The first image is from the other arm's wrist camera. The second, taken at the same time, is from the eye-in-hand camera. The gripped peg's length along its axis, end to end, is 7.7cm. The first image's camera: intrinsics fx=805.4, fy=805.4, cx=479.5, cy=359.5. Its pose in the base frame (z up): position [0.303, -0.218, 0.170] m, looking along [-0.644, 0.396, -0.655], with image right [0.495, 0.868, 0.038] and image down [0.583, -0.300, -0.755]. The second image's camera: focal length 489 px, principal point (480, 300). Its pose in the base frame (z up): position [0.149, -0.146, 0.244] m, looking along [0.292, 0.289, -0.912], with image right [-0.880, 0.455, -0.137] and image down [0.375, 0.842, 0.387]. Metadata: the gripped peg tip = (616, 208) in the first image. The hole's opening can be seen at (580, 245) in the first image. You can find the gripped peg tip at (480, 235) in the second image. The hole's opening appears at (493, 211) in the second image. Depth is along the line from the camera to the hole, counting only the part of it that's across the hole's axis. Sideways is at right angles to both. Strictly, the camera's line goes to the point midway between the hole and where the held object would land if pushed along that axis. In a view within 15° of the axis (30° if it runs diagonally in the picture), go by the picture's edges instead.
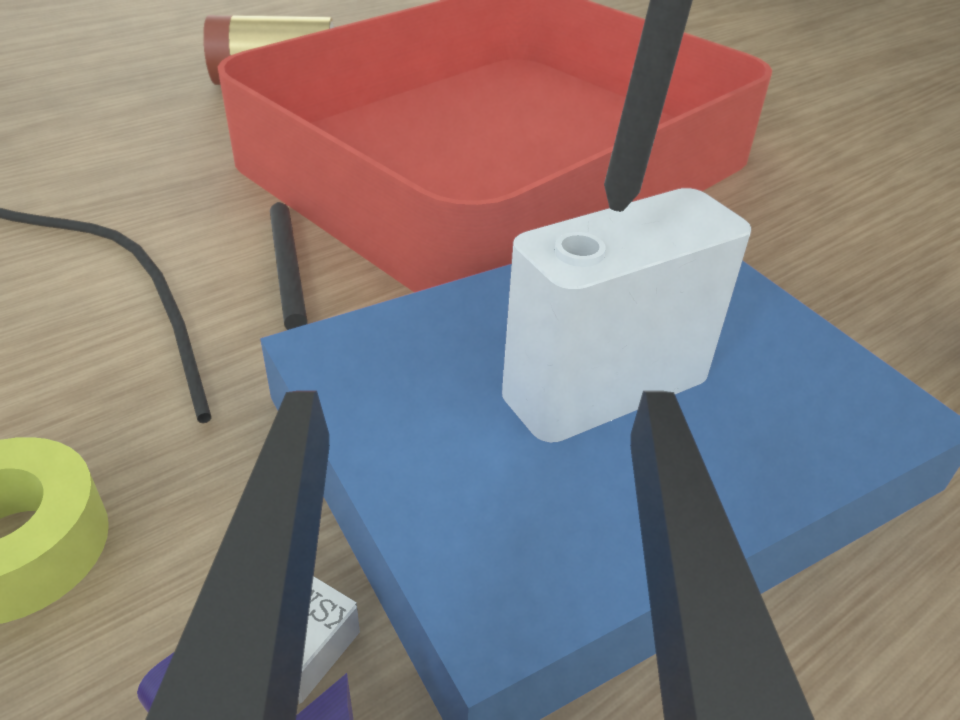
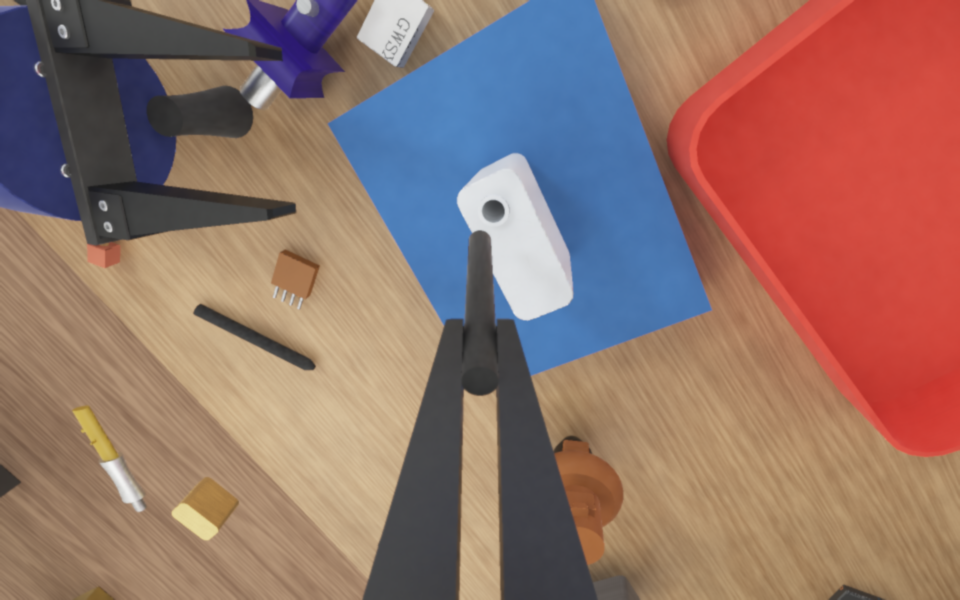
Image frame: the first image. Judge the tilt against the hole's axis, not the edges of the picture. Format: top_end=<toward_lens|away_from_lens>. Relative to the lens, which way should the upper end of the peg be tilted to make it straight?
top_end=toward_lens

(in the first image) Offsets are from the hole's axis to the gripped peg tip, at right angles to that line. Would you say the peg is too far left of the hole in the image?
No

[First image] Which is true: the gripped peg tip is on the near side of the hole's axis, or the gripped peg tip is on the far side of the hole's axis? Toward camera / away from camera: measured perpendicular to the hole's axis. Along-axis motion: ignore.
Near side

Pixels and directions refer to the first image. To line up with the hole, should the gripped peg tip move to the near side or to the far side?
Far side

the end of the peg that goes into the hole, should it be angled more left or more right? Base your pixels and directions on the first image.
right

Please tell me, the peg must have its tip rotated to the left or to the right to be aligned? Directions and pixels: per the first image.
To the right.
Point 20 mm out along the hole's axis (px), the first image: (592, 163)
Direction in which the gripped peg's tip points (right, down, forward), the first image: [-0.15, 0.83, 0.53]
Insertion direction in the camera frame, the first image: [-0.04, 0.75, 0.65]
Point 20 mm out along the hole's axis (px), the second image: (486, 225)
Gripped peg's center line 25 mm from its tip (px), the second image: (480, 268)
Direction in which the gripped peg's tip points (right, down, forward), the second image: [0.00, -0.50, 0.87]
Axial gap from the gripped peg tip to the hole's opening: 11.3 mm
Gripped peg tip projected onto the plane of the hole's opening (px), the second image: (484, 227)
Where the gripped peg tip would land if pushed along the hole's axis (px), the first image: (608, 253)

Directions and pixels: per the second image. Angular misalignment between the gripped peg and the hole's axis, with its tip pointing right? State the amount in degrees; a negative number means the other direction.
-10

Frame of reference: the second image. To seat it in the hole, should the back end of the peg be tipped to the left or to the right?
left

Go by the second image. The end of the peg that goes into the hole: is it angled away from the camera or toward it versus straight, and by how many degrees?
Toward the camera, 3°

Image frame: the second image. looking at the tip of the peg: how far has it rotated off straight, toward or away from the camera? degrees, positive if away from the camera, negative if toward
-3°
